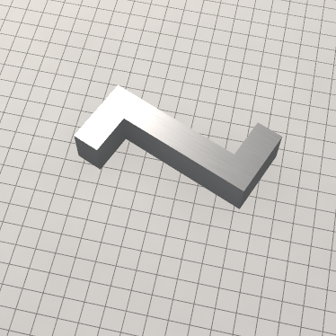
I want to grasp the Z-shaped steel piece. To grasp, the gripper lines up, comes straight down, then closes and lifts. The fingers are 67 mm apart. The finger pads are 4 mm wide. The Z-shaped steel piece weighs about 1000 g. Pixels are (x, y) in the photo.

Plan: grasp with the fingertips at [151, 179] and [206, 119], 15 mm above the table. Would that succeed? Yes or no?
Yes
